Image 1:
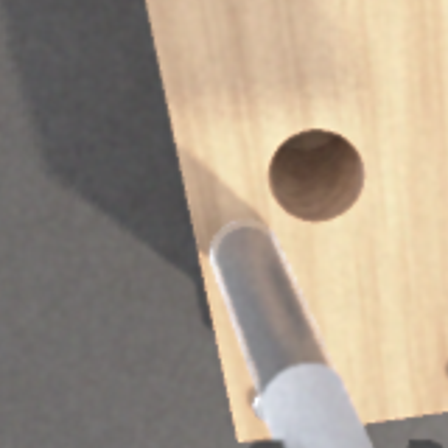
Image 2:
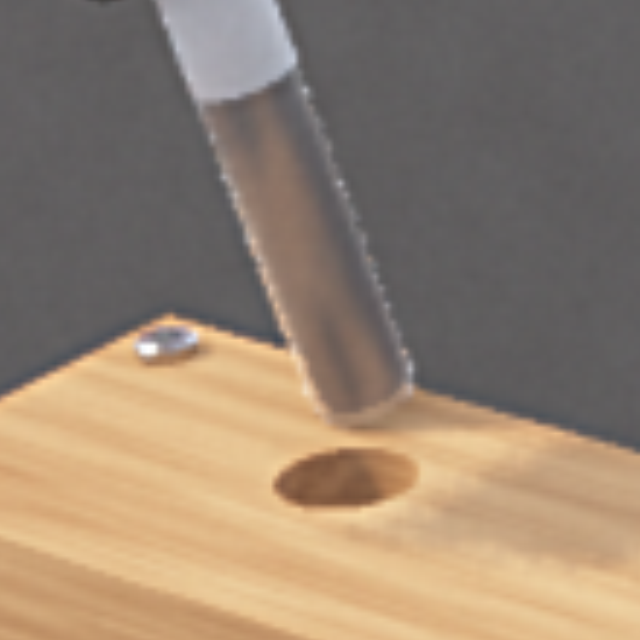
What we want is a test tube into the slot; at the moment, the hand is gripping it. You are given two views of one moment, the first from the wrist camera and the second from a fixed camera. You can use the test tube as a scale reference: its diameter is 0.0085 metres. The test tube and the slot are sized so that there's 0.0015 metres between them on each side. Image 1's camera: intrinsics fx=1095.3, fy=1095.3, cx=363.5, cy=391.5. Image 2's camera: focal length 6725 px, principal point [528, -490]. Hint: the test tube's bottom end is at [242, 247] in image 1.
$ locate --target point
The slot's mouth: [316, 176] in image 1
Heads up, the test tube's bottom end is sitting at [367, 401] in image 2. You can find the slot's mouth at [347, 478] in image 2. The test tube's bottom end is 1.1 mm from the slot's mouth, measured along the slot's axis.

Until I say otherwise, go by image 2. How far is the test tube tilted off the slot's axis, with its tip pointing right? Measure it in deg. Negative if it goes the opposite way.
14

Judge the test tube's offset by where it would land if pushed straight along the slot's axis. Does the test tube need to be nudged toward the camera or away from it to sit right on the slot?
Toward it

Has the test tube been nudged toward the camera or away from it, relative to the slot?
Away from it

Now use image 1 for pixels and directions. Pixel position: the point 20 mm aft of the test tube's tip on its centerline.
[281, 343]

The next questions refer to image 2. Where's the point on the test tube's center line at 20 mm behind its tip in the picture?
[284, 181]

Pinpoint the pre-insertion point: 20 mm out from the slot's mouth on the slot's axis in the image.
[321, 240]

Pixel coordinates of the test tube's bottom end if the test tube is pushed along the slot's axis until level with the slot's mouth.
[369, 413]

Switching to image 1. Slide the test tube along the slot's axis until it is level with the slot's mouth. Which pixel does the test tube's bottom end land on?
[242, 244]

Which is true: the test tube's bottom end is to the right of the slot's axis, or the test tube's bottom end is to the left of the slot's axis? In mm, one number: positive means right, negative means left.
-9

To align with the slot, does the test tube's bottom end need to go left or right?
right

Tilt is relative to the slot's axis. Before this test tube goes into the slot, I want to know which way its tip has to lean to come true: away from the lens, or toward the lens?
Away from the lens

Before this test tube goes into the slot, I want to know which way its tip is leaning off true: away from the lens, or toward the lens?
Toward the lens
